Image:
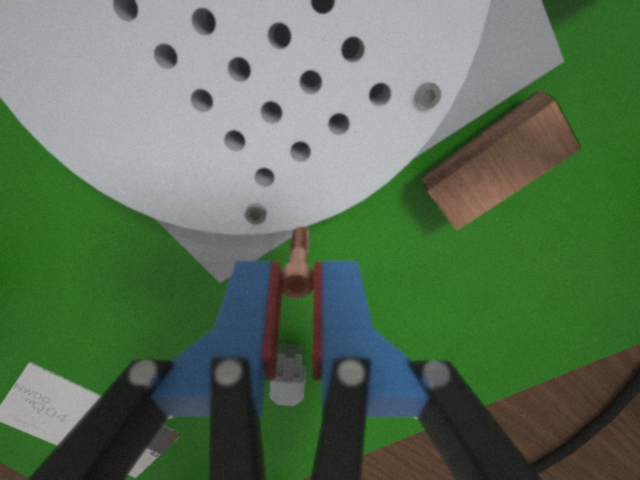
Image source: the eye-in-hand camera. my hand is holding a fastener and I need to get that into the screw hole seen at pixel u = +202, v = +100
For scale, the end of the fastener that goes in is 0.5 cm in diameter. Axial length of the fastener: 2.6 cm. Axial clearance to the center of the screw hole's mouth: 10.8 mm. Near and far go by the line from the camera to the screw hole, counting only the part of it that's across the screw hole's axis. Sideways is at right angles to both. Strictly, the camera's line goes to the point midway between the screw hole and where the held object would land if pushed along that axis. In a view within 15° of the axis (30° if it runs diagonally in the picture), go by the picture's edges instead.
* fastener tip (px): (301, 233)
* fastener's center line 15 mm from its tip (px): (298, 260)
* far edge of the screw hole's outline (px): (198, 110)
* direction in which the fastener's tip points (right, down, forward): [0.00, -0.48, 0.88]
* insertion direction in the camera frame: [0.00, -0.48, 0.88]
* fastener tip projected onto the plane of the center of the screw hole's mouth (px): (302, 217)
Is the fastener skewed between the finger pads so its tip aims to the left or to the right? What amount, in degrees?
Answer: 0°
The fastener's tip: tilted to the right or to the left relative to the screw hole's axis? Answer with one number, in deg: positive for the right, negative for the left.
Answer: 0
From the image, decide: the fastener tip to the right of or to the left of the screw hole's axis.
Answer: right
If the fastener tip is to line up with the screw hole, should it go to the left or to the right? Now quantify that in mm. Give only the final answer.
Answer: 39.6 mm left
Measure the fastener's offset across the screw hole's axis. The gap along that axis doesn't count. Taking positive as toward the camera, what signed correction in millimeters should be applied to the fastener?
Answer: +18.6 mm
